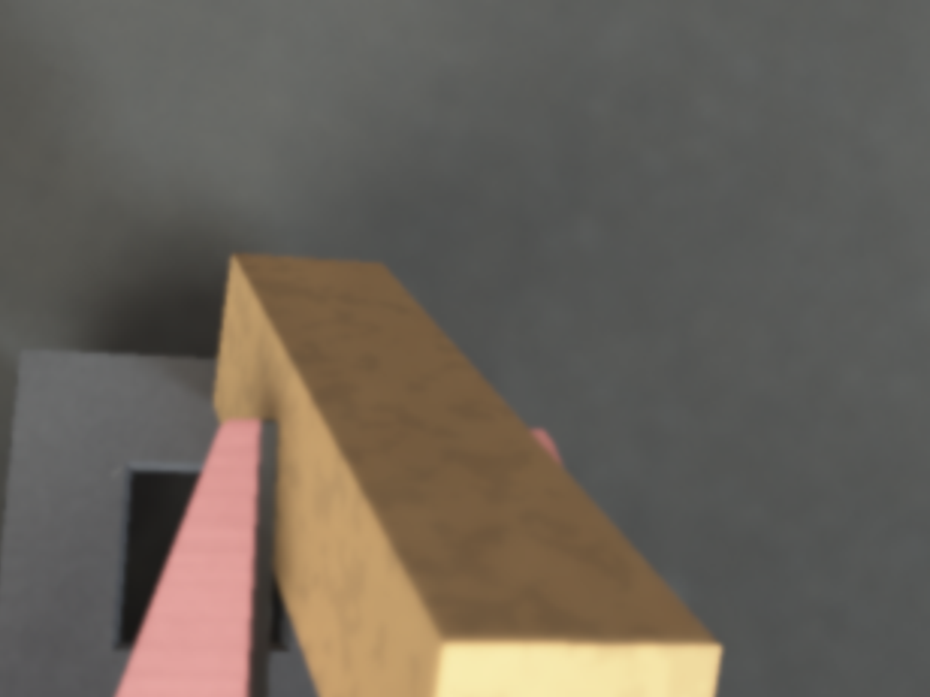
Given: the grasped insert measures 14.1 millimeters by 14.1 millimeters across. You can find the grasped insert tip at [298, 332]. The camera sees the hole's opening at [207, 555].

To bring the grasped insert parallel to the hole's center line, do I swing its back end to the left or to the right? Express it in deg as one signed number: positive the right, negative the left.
0

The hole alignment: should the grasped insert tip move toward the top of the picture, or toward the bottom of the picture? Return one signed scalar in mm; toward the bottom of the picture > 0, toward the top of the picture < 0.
19

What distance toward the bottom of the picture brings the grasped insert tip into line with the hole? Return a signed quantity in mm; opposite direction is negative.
19

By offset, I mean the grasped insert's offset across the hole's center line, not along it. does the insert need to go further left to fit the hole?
yes

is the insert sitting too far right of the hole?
yes

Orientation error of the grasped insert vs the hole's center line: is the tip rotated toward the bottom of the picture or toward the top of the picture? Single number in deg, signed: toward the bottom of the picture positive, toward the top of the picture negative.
-24

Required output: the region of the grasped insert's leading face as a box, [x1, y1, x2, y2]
[213, 253, 382, 410]

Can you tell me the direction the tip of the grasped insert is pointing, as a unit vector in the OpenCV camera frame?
[-0.24, -0.10, 0.97]

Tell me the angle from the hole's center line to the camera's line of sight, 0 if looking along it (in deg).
9

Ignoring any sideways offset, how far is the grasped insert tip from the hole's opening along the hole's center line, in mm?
Unclear from nearly end-on: about 0 to 12 mm. A look from the side would settle it.

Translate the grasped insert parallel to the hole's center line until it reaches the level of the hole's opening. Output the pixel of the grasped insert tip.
[291, 336]
